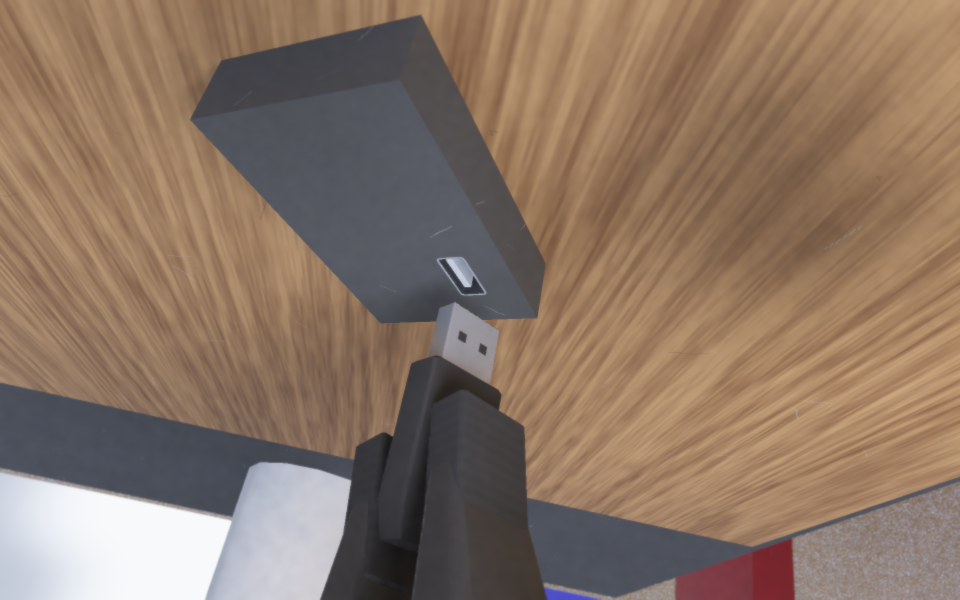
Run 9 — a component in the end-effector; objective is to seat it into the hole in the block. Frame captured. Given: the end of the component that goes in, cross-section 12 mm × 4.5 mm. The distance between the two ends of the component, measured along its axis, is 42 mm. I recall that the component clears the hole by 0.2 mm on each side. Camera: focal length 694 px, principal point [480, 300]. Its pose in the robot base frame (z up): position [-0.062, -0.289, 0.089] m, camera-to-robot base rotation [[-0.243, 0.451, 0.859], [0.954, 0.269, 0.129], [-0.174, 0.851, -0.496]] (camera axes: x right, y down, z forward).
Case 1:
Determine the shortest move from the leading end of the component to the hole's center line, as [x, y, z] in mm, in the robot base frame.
[0.1, -3.1, 0.0]
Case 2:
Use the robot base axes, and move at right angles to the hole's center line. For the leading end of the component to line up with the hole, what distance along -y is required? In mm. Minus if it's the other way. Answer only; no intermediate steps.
3.1
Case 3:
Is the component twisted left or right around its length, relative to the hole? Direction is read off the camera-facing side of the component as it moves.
left
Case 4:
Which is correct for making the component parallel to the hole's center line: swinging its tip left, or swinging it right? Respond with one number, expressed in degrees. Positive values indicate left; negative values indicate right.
0.0
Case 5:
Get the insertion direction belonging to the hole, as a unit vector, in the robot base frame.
[0.00, 0.00, -1.00]
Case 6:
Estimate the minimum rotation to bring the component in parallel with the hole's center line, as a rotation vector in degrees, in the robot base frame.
[0, 0, 0]
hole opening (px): [462, 276]
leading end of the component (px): [469, 318]
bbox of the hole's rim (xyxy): [437, 257, 485, 294]
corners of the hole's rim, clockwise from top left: [437, 259], [461, 257], [485, 293], [462, 294]
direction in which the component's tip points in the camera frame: [0.17, -0.85, 0.50]
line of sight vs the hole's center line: 58.7 degrees
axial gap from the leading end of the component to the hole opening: 8.5 mm
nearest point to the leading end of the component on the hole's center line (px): [453, 314]
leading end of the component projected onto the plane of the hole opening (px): [477, 281]
